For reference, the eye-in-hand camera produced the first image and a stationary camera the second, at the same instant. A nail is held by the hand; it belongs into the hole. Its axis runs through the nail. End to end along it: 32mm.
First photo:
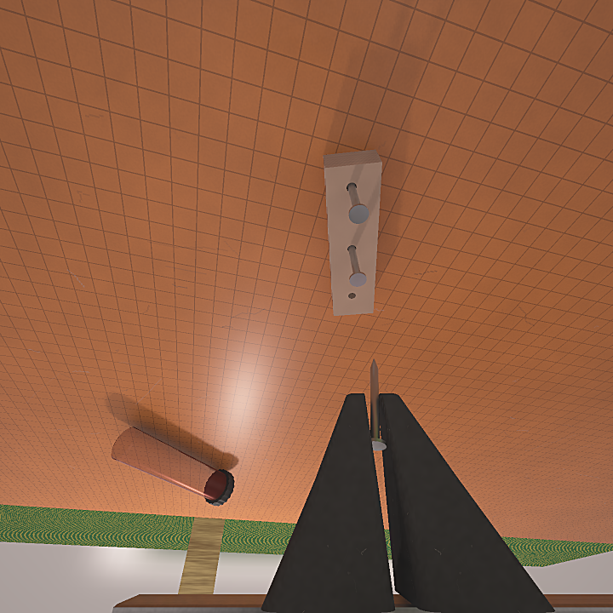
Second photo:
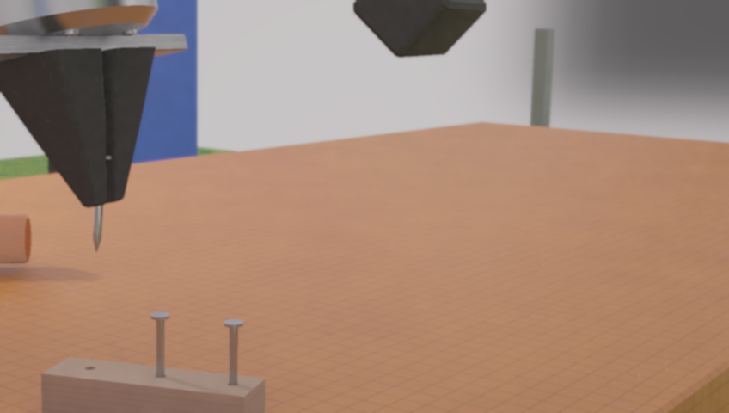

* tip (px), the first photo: (373, 359)
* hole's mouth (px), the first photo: (352, 295)
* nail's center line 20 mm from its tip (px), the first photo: (374, 407)
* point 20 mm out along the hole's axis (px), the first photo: (357, 325)
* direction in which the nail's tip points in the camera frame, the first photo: [0.14, -0.68, 0.72]
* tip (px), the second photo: (96, 252)
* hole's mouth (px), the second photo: (90, 368)
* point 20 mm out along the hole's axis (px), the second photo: (89, 312)
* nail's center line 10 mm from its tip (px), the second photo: (98, 222)
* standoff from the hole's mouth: 42.2 mm
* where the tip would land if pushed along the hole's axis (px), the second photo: (98, 372)
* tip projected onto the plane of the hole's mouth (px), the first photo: (359, 287)
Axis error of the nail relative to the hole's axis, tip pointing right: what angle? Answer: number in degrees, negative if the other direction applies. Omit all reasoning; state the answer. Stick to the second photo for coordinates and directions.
-4
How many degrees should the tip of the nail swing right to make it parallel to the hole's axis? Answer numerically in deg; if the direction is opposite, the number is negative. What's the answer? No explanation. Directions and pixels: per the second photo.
4
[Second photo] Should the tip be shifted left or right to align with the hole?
left
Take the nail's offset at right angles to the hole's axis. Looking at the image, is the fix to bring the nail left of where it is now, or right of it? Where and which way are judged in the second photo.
The fix is to bring it left.
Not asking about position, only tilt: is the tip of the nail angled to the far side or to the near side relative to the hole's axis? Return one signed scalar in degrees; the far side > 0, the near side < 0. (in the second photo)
-7
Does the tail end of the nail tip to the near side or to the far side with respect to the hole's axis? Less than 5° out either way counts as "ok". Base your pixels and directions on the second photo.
far side
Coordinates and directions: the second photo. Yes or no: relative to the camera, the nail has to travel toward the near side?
No
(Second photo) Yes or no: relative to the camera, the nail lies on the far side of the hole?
No
